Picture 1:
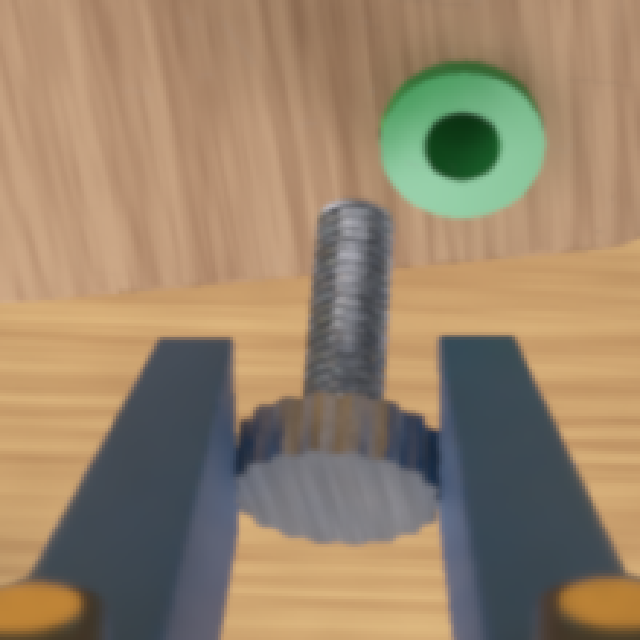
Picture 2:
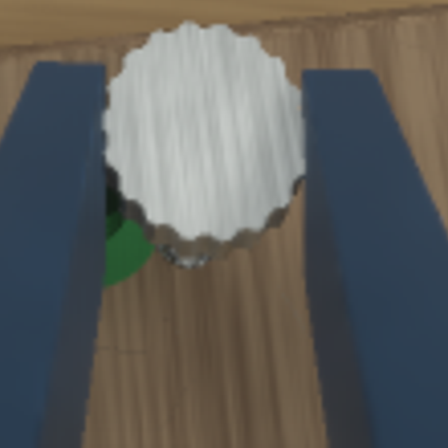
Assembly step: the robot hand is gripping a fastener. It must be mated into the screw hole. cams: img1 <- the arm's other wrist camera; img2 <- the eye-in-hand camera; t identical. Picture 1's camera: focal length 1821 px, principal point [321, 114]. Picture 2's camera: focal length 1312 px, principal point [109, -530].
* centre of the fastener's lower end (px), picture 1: [355, 218]
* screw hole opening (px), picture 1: [462, 147]
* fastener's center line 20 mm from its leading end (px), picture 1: [338, 460]
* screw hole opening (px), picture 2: [92, 203]
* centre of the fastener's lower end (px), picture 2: [186, 229]
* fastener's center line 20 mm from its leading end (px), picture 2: [202, 140]
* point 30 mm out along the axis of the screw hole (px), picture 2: [70, 279]
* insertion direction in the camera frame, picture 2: [0.04, 0.35, 0.94]
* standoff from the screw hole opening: 11.2 mm
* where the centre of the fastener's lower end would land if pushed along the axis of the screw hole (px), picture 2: [184, 205]
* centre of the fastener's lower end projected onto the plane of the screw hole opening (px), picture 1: [359, 148]
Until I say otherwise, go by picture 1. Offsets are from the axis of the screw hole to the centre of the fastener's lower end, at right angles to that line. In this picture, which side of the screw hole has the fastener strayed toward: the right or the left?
It has strayed toward the left.
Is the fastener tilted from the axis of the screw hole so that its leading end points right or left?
right
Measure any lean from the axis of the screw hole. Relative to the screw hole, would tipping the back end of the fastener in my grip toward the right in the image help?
Yes
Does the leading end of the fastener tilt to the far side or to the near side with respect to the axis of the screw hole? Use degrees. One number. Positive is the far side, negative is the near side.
-25
